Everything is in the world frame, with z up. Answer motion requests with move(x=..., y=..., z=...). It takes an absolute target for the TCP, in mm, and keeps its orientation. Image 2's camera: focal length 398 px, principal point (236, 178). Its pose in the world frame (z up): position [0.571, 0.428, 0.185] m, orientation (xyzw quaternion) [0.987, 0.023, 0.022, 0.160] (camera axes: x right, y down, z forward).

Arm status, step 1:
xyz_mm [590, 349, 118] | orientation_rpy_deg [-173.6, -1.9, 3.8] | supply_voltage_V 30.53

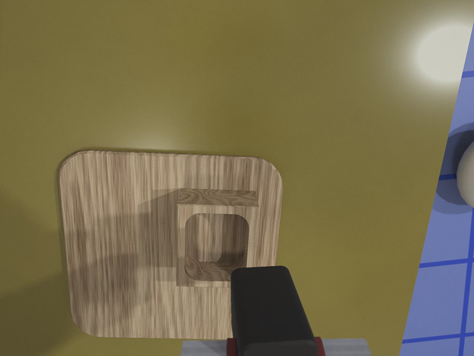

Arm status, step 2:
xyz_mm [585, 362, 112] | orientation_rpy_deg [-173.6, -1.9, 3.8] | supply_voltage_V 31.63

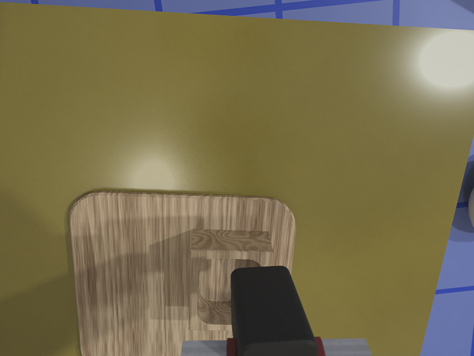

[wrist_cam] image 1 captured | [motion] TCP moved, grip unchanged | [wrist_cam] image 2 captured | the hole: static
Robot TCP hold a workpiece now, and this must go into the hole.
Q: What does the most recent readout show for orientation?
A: [-173.6, -1.9, 3.8]

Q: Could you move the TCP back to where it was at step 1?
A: move(x=590, y=349, z=118)

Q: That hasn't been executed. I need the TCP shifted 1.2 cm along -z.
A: move(x=585, y=362, z=100)
